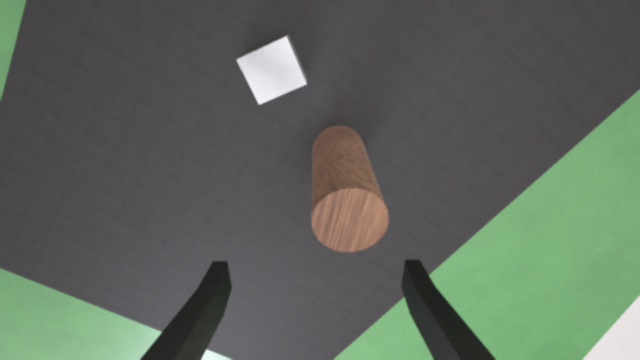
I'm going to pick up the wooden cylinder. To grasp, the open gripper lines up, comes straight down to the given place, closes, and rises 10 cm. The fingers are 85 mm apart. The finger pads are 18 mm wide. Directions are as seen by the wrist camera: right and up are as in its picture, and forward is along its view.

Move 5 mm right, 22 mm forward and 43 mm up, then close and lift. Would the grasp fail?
No

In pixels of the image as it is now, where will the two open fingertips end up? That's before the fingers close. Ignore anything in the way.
[249, 186] and [402, 185]

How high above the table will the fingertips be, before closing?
35 mm
